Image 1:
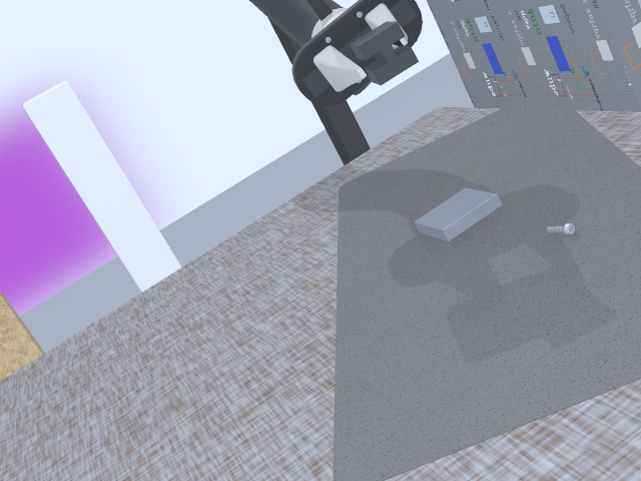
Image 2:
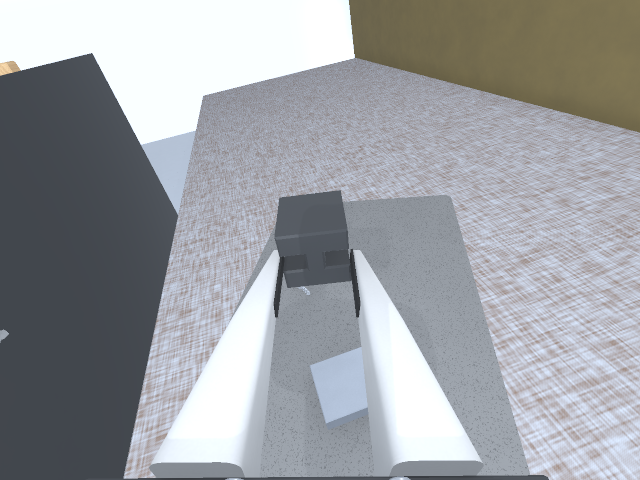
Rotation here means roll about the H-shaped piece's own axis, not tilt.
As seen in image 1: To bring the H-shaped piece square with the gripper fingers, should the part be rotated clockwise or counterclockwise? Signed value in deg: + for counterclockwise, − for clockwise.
+7
